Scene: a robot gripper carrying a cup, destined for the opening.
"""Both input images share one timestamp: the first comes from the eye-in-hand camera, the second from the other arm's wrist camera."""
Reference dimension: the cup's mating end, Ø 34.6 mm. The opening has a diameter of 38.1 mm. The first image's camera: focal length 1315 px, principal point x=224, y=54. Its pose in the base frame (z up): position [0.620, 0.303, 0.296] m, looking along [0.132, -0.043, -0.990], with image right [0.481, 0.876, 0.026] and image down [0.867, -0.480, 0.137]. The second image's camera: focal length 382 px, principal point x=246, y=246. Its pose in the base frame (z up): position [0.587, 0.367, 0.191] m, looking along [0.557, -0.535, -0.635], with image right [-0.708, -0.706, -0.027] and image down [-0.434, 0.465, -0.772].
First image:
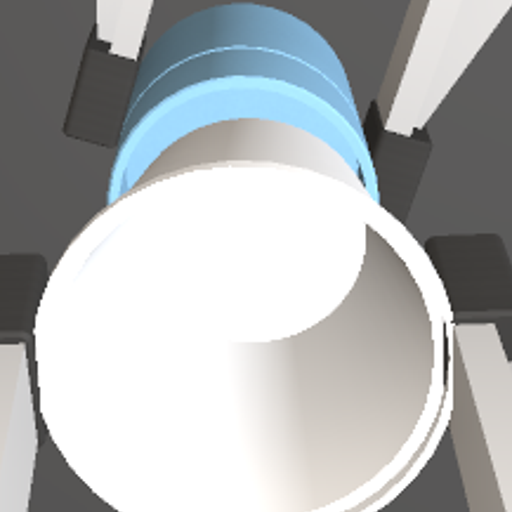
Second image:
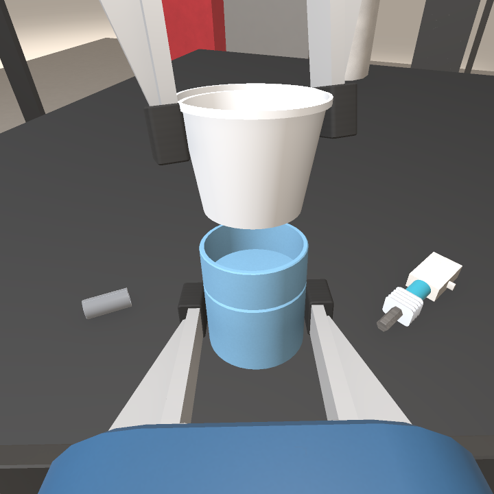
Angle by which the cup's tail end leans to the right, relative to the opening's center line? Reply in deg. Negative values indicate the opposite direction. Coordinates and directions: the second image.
2
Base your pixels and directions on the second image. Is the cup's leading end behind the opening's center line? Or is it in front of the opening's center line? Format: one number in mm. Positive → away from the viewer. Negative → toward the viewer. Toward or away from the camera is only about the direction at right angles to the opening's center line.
-3
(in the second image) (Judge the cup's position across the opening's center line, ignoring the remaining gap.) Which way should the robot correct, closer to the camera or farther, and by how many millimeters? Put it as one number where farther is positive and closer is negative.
+3 mm
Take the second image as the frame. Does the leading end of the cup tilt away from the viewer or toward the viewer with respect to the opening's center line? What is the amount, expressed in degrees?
Toward, 1 degree
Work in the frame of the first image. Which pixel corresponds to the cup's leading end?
x=249, y=234
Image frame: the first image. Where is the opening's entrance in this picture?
x=243, y=206
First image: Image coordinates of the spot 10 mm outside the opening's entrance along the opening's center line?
x=243, y=232
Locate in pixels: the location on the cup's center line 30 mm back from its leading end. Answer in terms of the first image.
x=245, y=336
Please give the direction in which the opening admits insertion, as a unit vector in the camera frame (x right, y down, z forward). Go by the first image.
[0.01, -0.27, 0.96]
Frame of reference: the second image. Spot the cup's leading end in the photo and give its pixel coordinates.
x=252, y=206
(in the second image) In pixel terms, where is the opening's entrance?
x=253, y=242
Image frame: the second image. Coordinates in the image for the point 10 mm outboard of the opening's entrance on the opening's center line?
x=252, y=219
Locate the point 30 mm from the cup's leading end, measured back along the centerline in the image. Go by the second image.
x=252, y=119
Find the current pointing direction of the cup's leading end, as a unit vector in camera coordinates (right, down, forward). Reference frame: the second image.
[0.01, 0.86, 0.51]
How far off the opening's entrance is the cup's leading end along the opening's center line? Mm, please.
16 mm
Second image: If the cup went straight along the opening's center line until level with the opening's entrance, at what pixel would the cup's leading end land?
x=253, y=245
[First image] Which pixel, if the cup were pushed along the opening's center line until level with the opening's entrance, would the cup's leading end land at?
x=248, y=191
